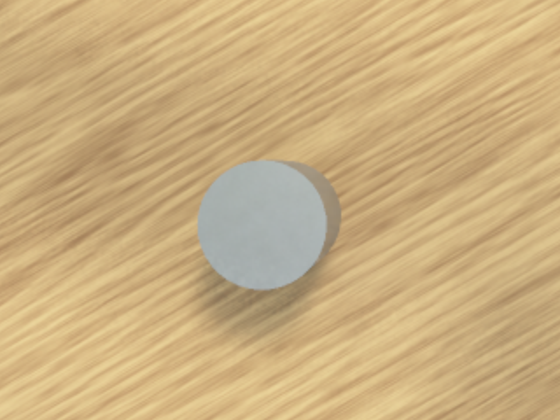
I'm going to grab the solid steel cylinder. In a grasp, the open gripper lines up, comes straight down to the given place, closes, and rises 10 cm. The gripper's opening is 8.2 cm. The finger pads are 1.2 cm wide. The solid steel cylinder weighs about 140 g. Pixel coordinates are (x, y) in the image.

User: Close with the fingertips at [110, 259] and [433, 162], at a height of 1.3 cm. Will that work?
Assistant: Yes
